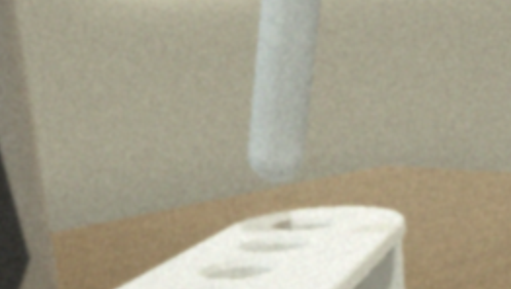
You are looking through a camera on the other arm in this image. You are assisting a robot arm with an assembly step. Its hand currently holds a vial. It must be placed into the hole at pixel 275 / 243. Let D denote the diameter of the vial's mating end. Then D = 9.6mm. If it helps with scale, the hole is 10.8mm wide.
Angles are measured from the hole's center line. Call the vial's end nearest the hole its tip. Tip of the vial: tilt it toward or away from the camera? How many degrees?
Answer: Toward, 4°
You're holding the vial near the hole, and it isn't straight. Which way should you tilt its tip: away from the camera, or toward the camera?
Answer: toward
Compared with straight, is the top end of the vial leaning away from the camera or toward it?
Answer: Toward
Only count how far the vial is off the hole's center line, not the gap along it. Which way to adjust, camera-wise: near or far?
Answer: Near.
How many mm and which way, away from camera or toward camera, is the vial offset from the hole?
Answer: 6.7 mm away from the camera.
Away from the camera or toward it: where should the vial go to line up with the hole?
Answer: Toward it
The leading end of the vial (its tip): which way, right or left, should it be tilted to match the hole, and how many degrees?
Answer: Right, 11°
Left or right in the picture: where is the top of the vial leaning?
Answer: Right
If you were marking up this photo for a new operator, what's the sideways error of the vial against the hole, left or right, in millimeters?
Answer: Right, 0.7 mm
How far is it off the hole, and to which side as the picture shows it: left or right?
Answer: 0.7 mm to the right
